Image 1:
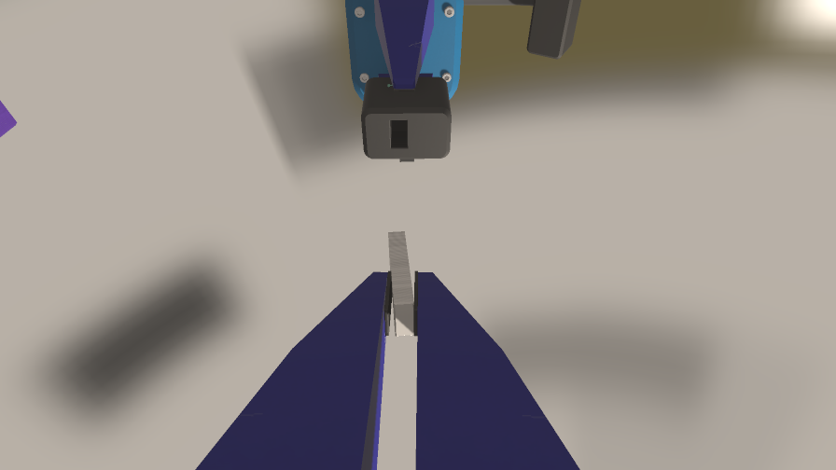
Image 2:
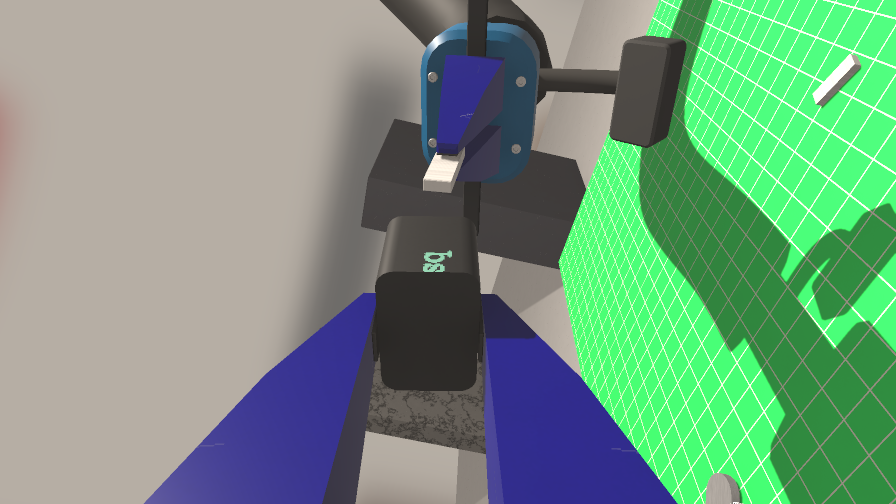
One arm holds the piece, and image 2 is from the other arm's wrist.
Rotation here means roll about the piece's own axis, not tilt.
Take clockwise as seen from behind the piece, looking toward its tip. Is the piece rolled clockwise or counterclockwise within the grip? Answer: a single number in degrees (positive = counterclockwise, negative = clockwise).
+1
